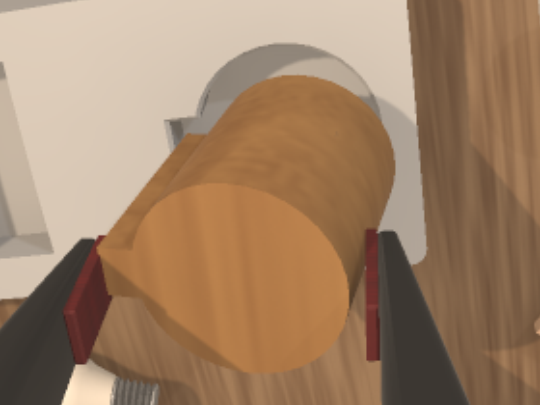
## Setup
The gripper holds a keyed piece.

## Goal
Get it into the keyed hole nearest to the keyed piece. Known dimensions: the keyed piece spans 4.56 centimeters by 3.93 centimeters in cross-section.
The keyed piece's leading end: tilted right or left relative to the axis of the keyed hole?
right
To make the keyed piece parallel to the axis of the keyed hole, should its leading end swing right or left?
left
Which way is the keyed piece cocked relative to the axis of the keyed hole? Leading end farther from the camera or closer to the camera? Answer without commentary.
closer
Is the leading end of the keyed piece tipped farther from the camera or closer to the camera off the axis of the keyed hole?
closer
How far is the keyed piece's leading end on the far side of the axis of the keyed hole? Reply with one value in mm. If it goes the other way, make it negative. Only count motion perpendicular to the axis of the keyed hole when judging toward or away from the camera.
1.9
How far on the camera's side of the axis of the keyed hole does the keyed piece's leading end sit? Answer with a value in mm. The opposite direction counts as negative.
-1.9
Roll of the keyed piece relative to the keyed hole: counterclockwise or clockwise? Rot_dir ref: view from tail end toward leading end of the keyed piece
clockwise
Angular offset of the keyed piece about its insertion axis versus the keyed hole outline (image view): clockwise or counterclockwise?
clockwise
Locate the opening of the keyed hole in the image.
(288, 133)
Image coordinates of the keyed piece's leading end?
(304, 160)
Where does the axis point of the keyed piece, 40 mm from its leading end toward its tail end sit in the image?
(248, 262)
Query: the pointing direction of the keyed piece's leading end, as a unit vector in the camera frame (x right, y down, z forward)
[0.18, -0.53, 0.83]
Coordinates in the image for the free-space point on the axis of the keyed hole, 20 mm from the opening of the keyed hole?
(280, 172)
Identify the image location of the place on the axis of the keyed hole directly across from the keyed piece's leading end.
(285, 149)
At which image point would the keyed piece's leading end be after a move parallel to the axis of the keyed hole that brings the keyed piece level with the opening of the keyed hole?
(306, 144)
